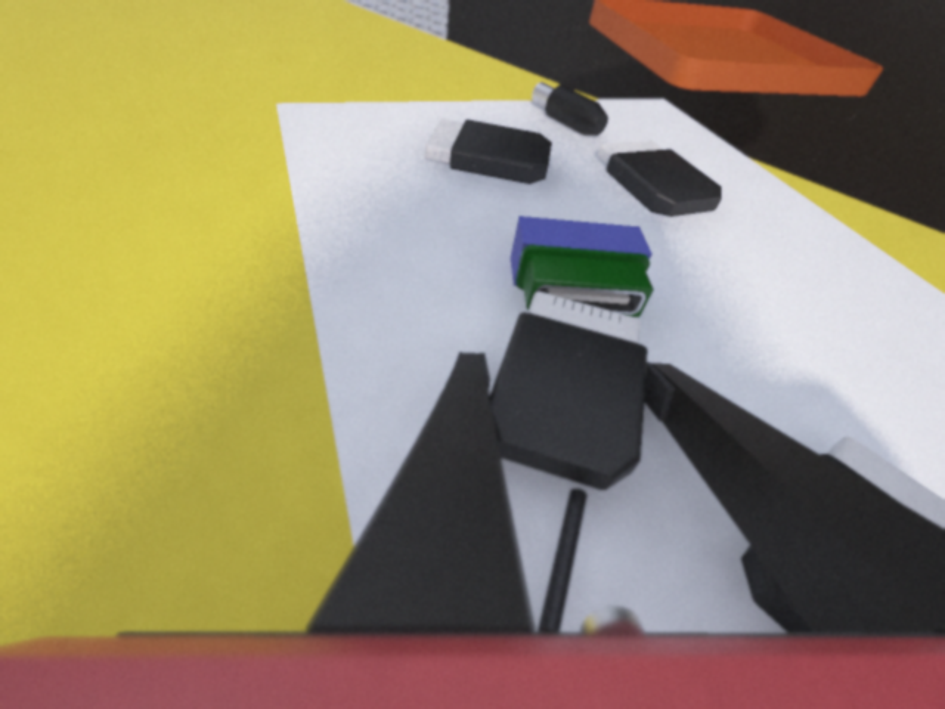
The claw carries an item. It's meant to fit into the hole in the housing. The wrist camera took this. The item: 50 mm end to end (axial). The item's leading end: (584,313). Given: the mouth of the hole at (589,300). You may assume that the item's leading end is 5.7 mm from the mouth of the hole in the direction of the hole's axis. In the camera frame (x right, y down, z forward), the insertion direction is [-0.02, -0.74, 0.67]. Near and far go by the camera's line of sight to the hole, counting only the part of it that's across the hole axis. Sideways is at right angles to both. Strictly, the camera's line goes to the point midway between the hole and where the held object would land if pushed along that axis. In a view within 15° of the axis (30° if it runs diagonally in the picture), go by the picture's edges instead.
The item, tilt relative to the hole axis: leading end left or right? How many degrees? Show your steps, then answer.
Leading end at (584,313)
50 mm back along its center line: (552,465)
If it were straight, that would be at (628,478)
The difference has a component of 68.3 px left
At about 4.92 px/mm, that's 68.3 / 4.92 = 13.9 mm
Its tail end leans asin(13.9 / 50) = 16° that way, so its leading end points right
Answer: Right, 16°
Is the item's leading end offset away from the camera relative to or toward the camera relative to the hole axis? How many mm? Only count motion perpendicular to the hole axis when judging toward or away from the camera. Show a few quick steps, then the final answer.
Leading end at (584,313), hole at (589,300)
Gap along the axis ≈ 5.7 mm
Pushed straight in, it lands at (581,299)
Its miss has a component of 2.5 px toward the camera
Scale that way ≈ 2.56 px/mm
Offset = 2.5 / 2.56 = 1.0 mm
Answer: Toward, 1.0 mm
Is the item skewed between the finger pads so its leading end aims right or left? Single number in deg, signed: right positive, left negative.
18
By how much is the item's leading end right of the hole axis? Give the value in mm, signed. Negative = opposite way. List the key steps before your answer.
Leading end at (584,313), hole at (589,300)
Gap along the axis ≈ 5.7 mm
Pushed straight in, it lands at (581,299)
Its miss has a component of 7.7 px left
Scale that way ≈ 3.62 px/mm
Offset = 7.7 / 3.62 = 2.1 mm
Answer: -2.1
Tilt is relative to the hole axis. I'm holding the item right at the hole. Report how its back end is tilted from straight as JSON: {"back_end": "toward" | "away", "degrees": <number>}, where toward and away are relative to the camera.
{"back_end": "toward", "degrees": 9}
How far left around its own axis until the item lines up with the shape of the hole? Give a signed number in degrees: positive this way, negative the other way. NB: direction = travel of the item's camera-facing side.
0
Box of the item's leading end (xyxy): [531, 290, 642, 336]
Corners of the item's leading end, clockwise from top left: (535,290), (642,319), (633,336), (531,307)
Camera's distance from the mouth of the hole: 14.0 cm
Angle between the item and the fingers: 29°
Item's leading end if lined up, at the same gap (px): (593,313)
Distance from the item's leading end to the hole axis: 2.3 mm
